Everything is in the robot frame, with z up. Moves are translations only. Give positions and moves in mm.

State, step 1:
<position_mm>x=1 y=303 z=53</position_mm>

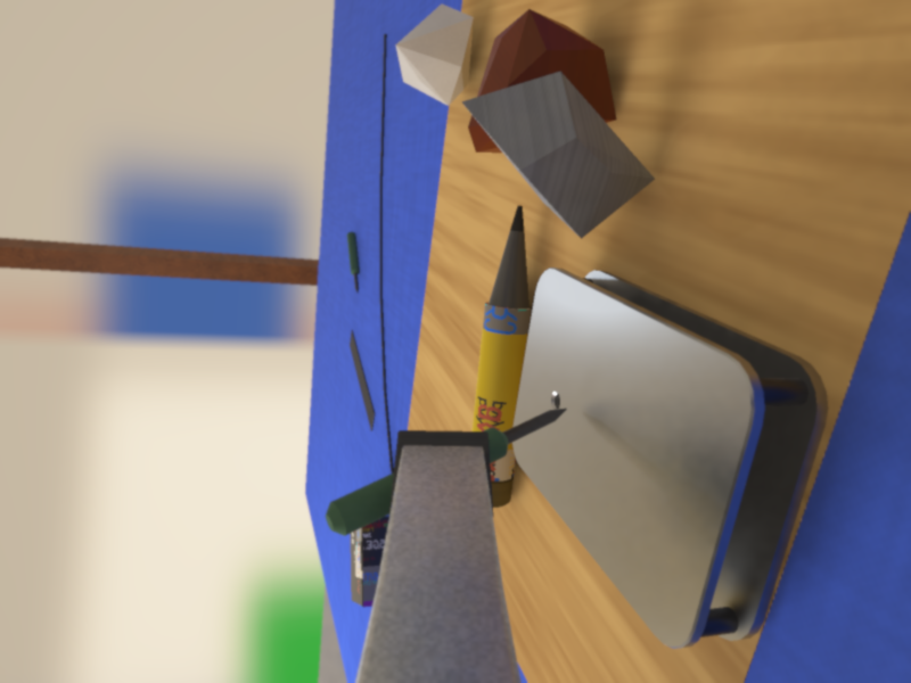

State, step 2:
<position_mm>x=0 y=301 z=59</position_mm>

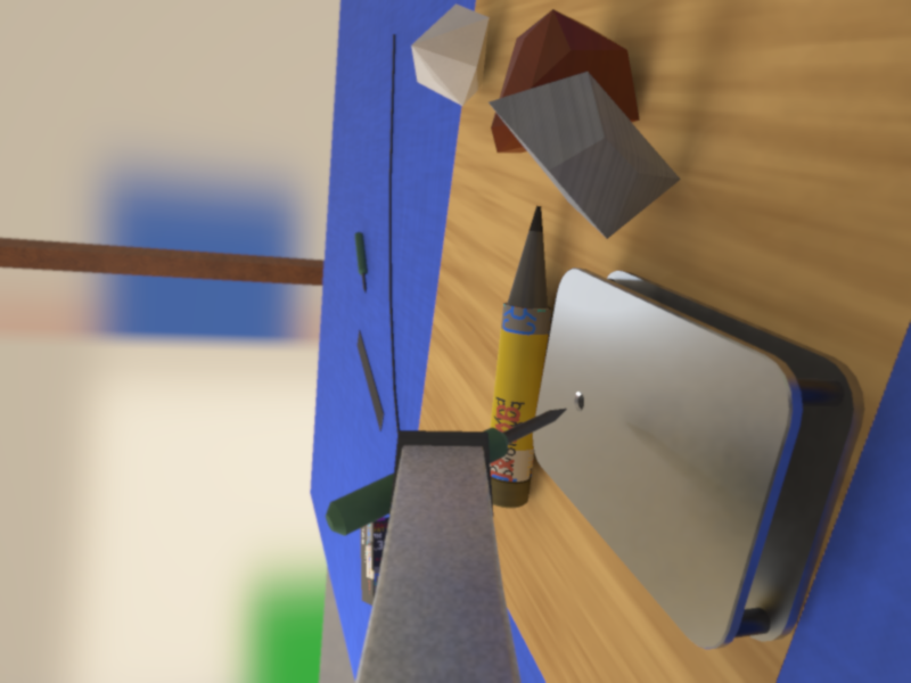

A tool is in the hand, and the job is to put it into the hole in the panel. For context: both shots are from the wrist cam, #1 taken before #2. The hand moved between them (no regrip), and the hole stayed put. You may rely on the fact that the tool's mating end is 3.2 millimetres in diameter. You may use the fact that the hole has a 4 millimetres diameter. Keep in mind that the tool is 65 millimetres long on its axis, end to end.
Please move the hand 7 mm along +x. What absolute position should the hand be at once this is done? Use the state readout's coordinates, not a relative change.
x=7 y=301 z=59
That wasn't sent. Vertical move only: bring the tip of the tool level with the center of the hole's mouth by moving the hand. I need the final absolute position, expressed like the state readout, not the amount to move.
x=0 y=301 z=51
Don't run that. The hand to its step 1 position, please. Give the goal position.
x=1 y=303 z=53
